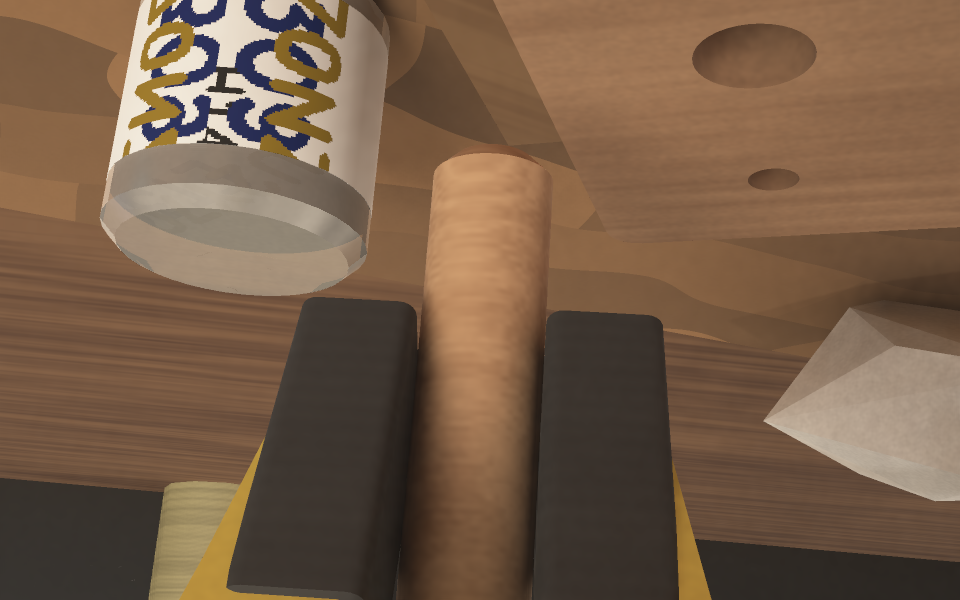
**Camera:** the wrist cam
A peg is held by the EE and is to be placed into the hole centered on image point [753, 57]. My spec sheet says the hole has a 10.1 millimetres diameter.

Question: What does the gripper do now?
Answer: Move the peg 20.8 mm right and 2.1 mm farther from the camera. Then guide it straight in.
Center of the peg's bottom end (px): (494, 162)
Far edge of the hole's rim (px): (747, 88)
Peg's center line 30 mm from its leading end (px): (468, 537)
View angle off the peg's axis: 64 deg
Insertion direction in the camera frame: [0.07, -0.94, 0.34]
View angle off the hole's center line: 59 deg
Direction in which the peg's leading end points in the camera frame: [0.07, -0.94, 0.34]
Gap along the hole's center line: 11.1 mm
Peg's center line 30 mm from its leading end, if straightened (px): (468, 537)
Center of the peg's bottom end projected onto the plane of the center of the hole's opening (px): (503, 42)
